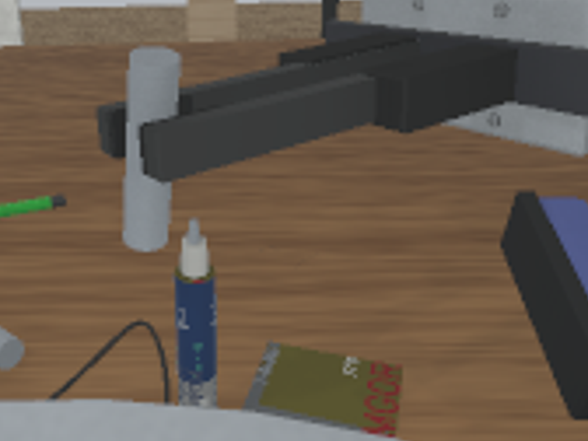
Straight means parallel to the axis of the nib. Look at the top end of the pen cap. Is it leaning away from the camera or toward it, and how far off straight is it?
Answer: Toward the camera, 8 degrees

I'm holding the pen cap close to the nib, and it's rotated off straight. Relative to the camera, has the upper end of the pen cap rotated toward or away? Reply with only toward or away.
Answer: toward

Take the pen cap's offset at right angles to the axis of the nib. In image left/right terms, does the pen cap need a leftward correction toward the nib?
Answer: No

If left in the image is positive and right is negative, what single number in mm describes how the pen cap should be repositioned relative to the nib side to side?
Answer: -15 mm

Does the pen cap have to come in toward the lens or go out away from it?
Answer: out

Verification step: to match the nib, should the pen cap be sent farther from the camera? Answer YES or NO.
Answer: YES

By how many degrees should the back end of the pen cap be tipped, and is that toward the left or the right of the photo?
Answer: 5°, toward the left.

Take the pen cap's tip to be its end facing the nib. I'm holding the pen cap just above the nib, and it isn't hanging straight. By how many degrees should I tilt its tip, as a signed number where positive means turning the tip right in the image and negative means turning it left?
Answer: 5°

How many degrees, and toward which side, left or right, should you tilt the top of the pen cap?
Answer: 5 degrees, left
